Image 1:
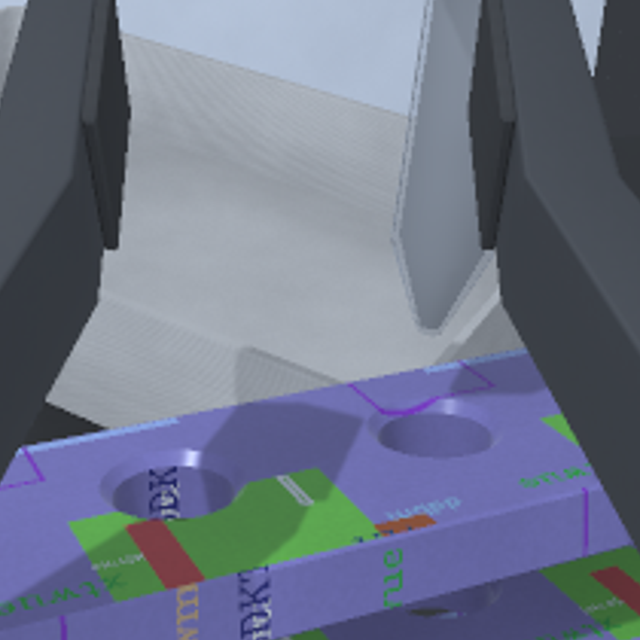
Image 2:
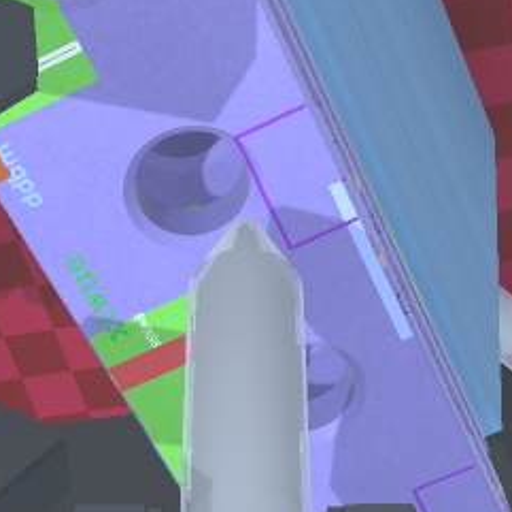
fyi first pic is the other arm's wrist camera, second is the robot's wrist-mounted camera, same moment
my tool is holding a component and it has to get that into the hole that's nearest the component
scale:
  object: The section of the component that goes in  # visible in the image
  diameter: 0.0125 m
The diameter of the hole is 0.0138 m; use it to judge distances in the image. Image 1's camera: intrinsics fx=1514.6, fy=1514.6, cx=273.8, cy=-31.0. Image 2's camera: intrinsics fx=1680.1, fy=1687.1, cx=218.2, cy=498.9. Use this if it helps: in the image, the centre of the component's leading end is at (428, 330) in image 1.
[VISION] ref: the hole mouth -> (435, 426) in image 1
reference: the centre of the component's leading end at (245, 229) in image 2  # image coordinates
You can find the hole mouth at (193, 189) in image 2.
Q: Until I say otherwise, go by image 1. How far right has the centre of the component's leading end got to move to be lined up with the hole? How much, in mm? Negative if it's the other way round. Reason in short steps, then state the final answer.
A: Leading end at (428, 330), hole at (435, 426)
Gap along the axis ≈ 10.2 mm
Pushed straight in, it lands at (429, 408)
Its miss has a component of 6.4 px left
Scale that way ≈ 8.24 px/mm
Offset = 6.4 / 8.24 = 0.8 mm
Answer: 0.8
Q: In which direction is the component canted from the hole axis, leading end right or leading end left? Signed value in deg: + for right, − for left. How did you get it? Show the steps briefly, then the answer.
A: Leading end at (428, 330)
30 mm back along its center line: (464, 99)
If it were straight, that would be at (428, 90)
The difference has a component of 35.8 px right
At about 8.45 px/mm, that's 35.8 / 8.45 = 4.2 mm
Its back end leans asin(4.2 / 30) = 8° that way, so its leading end points left
Answer: -8
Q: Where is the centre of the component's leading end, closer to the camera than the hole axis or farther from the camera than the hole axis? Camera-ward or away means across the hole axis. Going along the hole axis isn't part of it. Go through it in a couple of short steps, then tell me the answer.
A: Image 1: leading end at (428, 330), hole at (435, 426)
Image 2: leading end at (245, 229), hole at (193, 189)
Let g be the gap along the axis, d the offset away from image 1's camera, and s the offset to the right in image 1
s ≈ -0.8 mm
In image 1 it looks 11.3 mm out along the axis: 0.91 g + 0.42 d = 11.3
In image 2 it looks 5.1 mm across the axis (right is positive): 0.98 d - 0.22 s = 5.1
Solving: g = 10.1 mm, d = 5.0 mm
Answer: farther
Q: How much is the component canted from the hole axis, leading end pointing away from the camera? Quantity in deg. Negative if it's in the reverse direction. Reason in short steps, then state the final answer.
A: If it were straight, the component would be seen about 69° from end-on
It's seen about 64° from end-on
Its back end leans 69 - 64 = 5° closer to the camera, so its leading end points farther from the camera
Answer: 5
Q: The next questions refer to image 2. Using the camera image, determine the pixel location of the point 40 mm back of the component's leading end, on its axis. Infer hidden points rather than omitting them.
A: (245, 487)
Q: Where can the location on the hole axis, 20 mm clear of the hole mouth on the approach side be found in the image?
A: (208, 280)
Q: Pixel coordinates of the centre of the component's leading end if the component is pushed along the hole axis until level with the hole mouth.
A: (236, 185)
